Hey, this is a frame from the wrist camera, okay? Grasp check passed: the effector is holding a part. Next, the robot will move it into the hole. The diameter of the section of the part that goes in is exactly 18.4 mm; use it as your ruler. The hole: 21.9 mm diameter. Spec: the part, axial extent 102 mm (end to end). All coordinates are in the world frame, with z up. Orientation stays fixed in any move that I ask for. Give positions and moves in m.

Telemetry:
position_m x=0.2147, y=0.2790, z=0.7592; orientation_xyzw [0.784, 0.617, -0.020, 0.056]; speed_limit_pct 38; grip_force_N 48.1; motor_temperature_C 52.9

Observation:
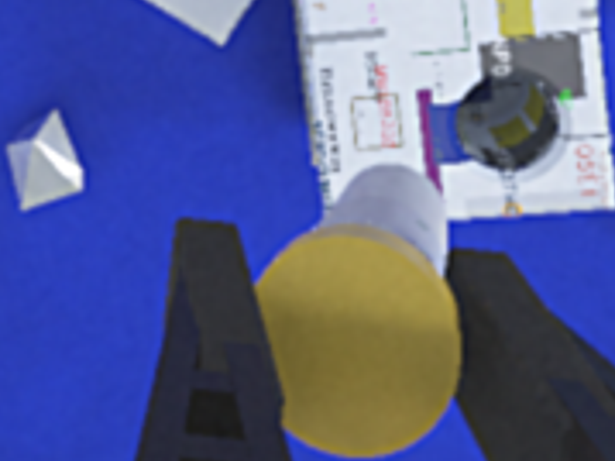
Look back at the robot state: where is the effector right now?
x=0.2147, y=0.2790, z=0.7592
